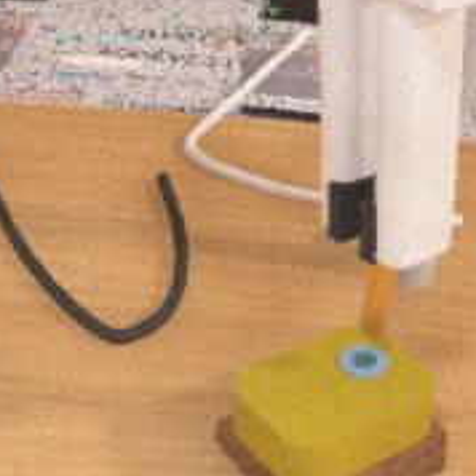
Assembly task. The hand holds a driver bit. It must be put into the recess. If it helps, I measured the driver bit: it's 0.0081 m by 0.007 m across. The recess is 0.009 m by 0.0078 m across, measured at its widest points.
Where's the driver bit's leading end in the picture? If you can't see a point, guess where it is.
(372, 331)
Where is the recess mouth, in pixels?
(363, 359)
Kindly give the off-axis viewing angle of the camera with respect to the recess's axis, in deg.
52 degrees
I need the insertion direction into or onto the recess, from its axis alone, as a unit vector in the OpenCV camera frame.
[0.01, 0.75, 0.66]
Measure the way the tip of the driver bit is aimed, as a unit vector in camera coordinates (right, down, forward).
[-0.05, 0.74, 0.67]
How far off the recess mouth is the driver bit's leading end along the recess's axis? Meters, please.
0.0121 m
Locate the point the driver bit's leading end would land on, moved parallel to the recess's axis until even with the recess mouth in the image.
(368, 363)
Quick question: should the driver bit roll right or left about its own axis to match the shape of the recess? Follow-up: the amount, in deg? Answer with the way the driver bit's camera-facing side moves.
Unclear from this view: somewhere between 17 degrees left and 21 degrees right. A closer look or another angle would help.
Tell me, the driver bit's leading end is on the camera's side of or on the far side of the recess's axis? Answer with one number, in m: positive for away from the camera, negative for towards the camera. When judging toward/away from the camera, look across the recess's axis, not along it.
-0.0016
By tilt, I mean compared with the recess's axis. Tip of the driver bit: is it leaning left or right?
Left.
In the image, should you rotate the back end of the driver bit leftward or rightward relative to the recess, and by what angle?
Leftward, 3°
